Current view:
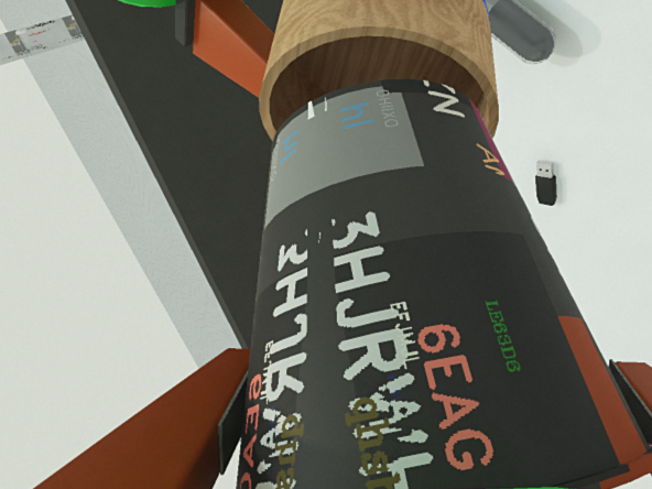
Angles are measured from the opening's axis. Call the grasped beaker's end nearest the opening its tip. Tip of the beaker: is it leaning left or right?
Left.
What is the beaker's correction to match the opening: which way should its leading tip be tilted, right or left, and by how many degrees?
Right, 13 degrees
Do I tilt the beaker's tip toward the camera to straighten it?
No.
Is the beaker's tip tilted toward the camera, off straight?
Yes.
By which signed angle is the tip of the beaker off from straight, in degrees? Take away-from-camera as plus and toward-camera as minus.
-8°
